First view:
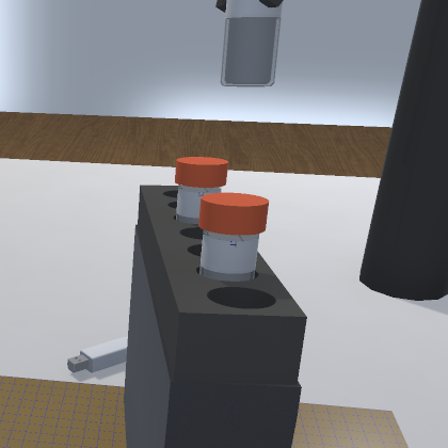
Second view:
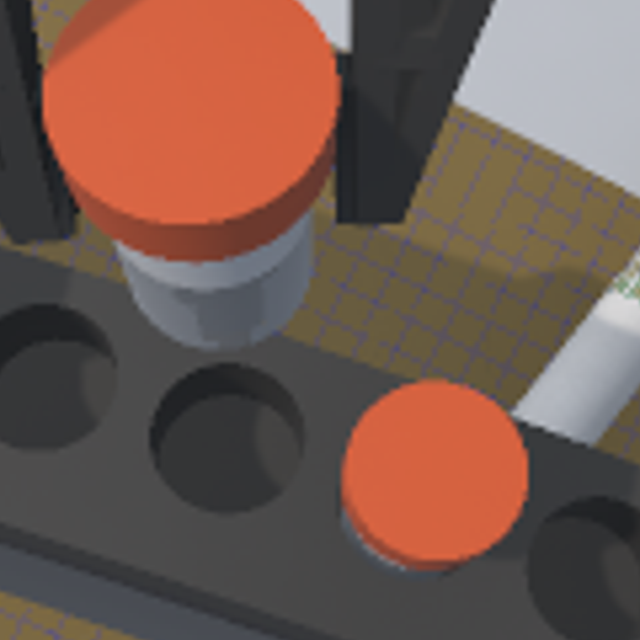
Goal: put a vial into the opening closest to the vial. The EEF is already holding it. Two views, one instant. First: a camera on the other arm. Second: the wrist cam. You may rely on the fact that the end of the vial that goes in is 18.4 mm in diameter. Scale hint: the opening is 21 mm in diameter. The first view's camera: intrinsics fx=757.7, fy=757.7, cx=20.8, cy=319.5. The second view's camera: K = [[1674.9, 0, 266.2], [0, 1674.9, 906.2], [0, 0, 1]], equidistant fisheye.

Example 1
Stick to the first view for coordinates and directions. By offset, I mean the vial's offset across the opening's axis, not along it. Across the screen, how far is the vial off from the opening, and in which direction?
5.2 mm to the right

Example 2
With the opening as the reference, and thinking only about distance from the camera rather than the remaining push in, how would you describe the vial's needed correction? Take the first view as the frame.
Closer to the camera

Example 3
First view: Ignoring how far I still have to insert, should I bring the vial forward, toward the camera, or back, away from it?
I should bring it forward.

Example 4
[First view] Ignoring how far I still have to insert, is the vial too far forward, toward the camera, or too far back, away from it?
It's too far back.
